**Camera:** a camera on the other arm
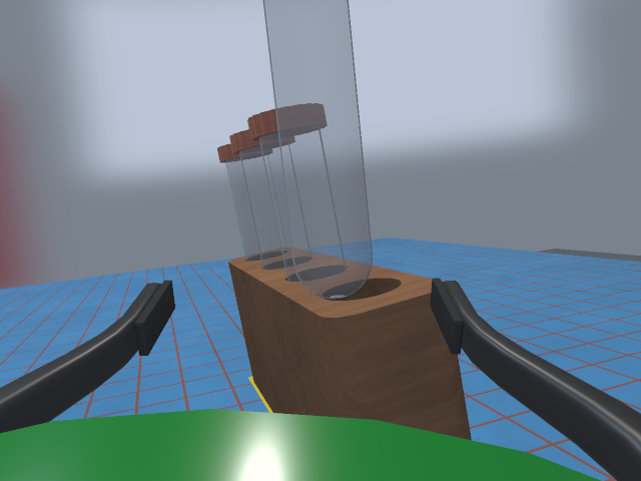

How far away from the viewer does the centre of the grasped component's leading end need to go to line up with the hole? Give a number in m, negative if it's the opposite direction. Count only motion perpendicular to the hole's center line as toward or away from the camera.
0.0066
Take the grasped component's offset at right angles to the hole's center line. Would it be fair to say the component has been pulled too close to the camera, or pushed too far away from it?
pulled
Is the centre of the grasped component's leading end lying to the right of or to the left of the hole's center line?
left
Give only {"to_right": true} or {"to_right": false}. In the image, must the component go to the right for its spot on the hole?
{"to_right": true}
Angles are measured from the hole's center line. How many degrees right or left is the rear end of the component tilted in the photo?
5° right.
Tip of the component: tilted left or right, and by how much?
Left by 5°
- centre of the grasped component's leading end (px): (336,296)
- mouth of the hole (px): (361,288)
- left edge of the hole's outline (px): (322,295)
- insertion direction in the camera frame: [0.19, 0.98, 0.11]
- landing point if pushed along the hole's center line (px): (337,298)
